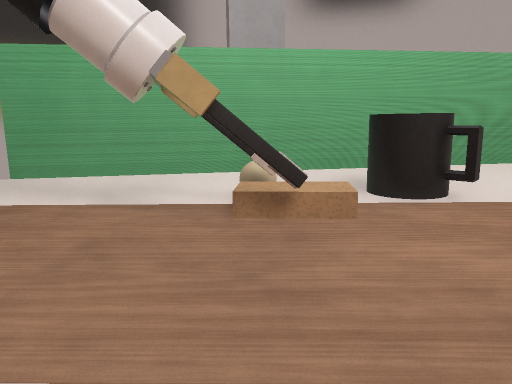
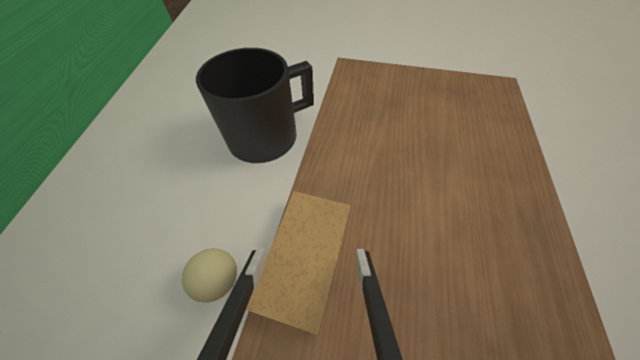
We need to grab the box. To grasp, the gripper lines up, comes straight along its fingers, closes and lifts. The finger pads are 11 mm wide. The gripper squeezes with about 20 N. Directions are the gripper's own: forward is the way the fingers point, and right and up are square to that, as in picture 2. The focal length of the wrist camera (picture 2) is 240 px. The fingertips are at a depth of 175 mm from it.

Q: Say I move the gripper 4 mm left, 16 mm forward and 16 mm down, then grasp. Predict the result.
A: A finger hits the box on the way in.

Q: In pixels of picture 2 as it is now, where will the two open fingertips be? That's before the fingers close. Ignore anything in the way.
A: (266, 261) and (347, 262)

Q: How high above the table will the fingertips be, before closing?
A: 10 mm
